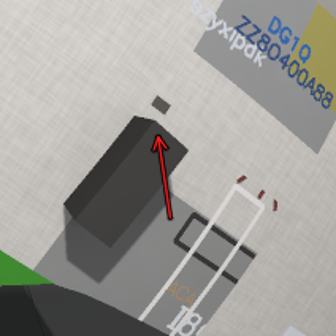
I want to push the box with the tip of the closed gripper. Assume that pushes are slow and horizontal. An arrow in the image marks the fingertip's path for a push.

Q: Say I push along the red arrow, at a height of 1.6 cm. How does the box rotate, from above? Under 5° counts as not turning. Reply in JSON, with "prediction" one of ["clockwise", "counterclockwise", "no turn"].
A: {"prediction": "counterclockwise"}
